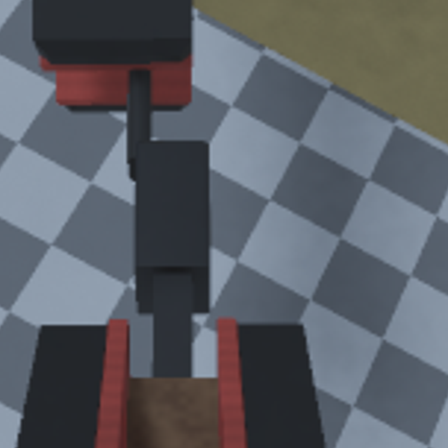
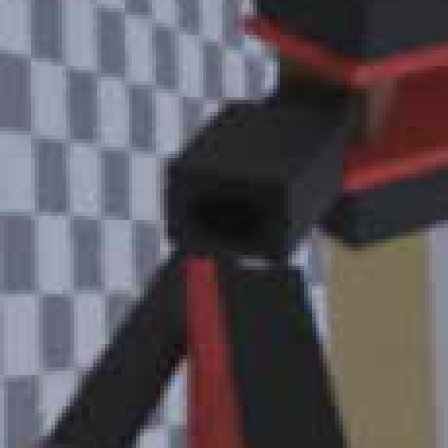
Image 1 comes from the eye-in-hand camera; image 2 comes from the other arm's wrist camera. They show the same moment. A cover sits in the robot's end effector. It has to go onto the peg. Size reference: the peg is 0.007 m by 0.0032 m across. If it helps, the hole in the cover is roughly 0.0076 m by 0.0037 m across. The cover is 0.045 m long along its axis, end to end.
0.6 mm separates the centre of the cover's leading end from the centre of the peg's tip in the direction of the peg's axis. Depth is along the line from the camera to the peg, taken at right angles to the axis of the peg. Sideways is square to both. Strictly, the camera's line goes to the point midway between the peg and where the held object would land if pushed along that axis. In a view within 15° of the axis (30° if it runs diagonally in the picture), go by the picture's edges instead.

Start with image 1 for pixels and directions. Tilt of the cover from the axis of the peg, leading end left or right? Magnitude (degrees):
1 deg right

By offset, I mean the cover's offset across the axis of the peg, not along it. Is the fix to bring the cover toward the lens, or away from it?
Away from the lens, 1.8 mm.

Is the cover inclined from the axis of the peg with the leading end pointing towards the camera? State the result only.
no

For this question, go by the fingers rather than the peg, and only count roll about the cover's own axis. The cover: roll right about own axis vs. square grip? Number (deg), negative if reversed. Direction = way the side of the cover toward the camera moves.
0
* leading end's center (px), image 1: x=172, y=167
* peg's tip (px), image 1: x=140, y=169
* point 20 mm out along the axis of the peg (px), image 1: x=140, y=310
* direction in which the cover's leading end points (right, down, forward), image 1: [-0.03, -0.87, 0.48]
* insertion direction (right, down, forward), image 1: [-0.04, -0.91, 0.42]
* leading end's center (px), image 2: x=226, y=215
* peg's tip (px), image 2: x=207, y=254
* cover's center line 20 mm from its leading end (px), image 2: x=288, y=139
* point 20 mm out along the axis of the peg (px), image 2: x=258, y=172
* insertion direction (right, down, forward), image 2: [-0.30, 0.40, -0.87]
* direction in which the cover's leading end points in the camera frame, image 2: [-0.37, 0.38, -0.85]
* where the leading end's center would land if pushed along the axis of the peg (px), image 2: x=224, y=218
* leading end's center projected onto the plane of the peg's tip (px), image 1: x=172, y=163
